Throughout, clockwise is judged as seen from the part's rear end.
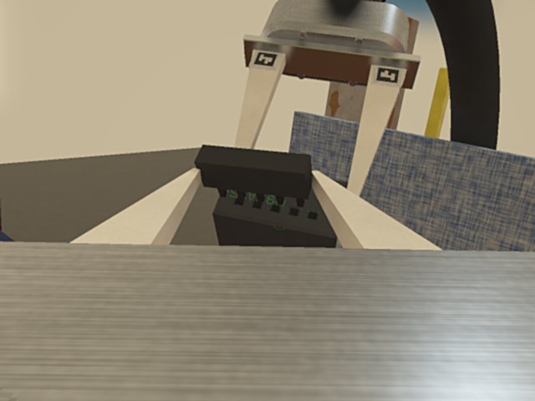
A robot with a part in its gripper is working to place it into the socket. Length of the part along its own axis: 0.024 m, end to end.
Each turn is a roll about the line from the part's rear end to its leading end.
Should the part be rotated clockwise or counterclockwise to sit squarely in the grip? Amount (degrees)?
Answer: Counterclockwise, 15 degrees
